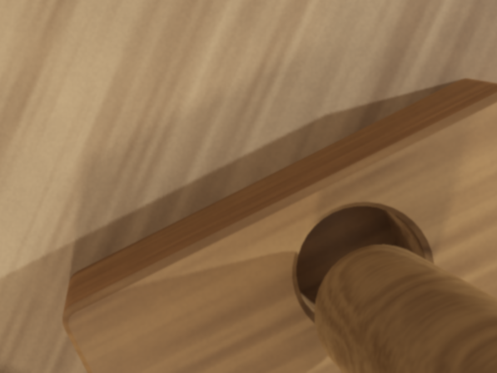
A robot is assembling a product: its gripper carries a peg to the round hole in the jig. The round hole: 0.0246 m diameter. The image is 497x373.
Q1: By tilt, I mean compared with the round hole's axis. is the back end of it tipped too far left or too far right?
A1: right

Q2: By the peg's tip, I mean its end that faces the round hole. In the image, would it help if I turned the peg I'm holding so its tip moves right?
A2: Yes

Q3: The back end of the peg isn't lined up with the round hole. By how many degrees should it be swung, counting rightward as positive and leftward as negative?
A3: -2.6°

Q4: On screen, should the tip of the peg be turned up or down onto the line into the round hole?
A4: up

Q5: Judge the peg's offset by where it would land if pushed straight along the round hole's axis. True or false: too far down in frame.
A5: True

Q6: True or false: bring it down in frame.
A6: False

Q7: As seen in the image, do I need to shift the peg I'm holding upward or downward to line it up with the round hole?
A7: upward
